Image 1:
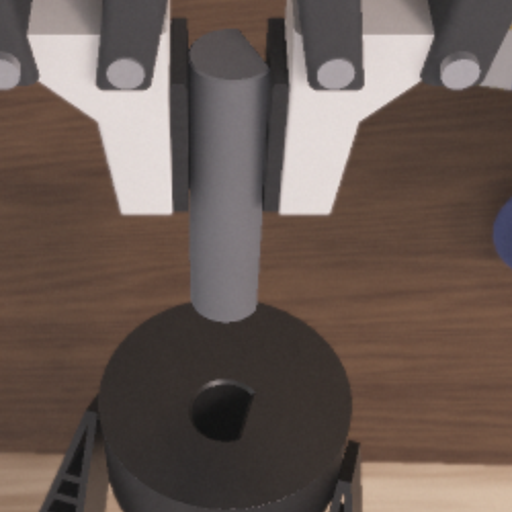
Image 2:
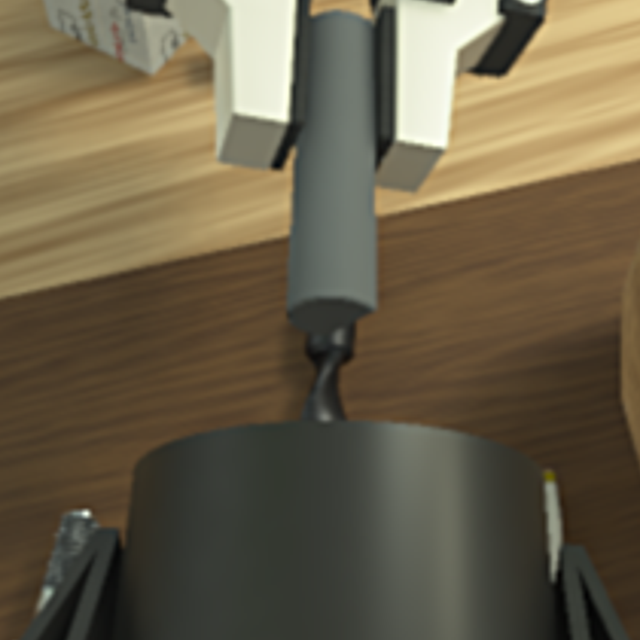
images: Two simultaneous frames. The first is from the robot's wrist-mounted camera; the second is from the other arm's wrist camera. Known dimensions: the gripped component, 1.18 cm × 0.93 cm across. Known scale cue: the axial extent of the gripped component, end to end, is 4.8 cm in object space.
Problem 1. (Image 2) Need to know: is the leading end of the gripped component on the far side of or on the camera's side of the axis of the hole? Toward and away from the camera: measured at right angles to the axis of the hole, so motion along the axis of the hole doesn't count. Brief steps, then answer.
Image 2: tip at (331, 317), hole at (346, 477)
Image 1: tip at (225, 296), hole at (225, 410)
Let g be the gap along the axis, d the offset away from image 2's camera, and s the offset to the right in image 2
s ≈ -2.3 mm
In image 2 it looks 19.7 mm out along the axis: 0.97 g - 0.26 d = 19.7
In image 1 it looks 19.1 mm out along the axis: 0.55 g + 0.82 d - 0.17 s = 19.1
Solving: g = 22.4 mm, d = 7.8 mm
Answer: far side
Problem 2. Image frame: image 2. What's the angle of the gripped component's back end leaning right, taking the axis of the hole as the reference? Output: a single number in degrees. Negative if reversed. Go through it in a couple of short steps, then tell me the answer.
Tip at (331, 317)
30 mm back along its center line: (335, 128)
If it were straight, that would be at (337, 123)
The difference has a component of 2.2 px left
At about 6.93 px/mm, that's 2.2 / 6.93 = 0.3 mm
Its back end leans asin(0.3 / 30) = 1° that way, so its tip points right
Answer: -1
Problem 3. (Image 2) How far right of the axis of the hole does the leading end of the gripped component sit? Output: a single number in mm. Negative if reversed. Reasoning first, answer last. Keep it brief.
Tip at (331, 317), hole at (346, 477)
Gap along the axis ≈ 22.5 mm
Pushed straight in, it lands at (326, 494)
Its miss has a component of 20.1 px left
Scale that way ≈ 8.69 px/mm
Offset = 20.1 / 8.69 = 2.3 mm
Answer: -2.3
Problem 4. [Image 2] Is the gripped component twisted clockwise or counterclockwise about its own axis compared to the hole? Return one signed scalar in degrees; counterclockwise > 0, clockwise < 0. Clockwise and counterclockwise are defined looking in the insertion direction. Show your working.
Across its tip, its midline runs from (303, 307) to (359, 327)
Matched to the hole, that would run from (295, 317) to (367, 317)
So it's rolled about 40° counterclockwise
Answer: +40
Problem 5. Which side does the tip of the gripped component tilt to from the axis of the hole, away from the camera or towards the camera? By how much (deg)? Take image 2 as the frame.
2° towards
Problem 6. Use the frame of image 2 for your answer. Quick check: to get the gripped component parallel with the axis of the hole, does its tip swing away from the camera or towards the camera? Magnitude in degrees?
2° away
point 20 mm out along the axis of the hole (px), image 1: (227, 344)
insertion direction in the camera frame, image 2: [-0.01, 0.85, -0.53]
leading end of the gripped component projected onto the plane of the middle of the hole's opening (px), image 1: (223, 373)
